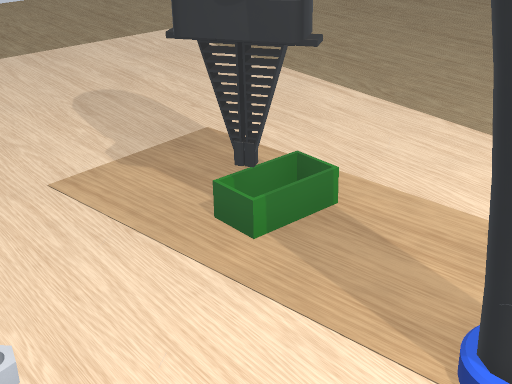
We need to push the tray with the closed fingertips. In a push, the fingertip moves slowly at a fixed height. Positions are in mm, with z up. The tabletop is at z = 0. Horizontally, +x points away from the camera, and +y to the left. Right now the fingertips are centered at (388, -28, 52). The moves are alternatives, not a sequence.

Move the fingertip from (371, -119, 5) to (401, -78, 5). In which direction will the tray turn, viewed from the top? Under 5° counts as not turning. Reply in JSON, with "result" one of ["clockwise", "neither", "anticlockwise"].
{"result": "anticlockwise"}

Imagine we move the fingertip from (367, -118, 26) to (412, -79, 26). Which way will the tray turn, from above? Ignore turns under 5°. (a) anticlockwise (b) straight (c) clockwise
a

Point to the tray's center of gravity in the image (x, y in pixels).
(276, 196)

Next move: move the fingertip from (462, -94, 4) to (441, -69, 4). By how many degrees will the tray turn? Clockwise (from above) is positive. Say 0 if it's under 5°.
-12

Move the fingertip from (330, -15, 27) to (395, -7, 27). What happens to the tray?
It slides, and turns clockwise by about 25° (seen from above).

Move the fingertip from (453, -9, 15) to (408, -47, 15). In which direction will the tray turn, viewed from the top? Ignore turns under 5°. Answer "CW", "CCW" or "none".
none

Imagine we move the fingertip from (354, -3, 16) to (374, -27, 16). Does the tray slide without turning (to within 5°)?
Yes.

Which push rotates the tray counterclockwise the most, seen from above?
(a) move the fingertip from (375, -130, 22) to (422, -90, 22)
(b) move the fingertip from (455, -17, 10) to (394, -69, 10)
(a)
